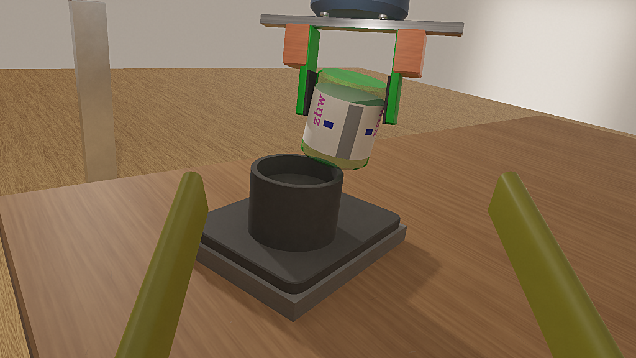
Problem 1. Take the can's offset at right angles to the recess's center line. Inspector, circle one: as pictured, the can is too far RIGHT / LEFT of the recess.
Right

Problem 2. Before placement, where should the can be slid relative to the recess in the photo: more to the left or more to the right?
It should be slid more to the left.

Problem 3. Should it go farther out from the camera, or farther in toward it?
Farther in toward the camera, 3.2 mm.

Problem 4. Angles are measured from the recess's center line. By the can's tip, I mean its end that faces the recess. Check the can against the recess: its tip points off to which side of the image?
Left

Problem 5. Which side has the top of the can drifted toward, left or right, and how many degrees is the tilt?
Right, 7°

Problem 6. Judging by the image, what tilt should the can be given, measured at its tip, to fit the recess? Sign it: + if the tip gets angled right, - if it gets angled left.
7°

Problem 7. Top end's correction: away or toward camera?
away

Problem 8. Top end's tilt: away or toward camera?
toward

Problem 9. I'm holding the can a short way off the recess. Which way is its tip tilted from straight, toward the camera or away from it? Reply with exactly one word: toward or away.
away
